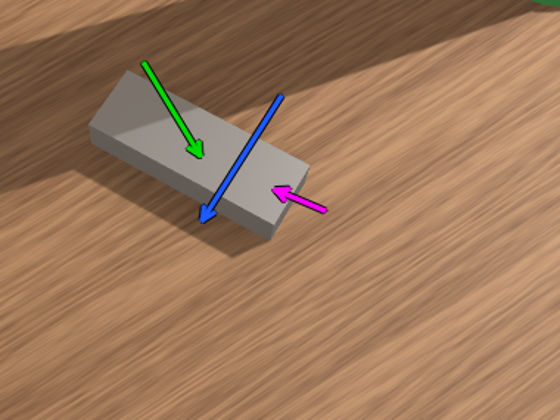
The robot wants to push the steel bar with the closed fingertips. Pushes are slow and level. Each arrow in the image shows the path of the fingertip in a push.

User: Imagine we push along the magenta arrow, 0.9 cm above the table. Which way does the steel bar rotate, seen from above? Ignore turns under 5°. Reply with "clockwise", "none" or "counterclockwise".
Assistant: none
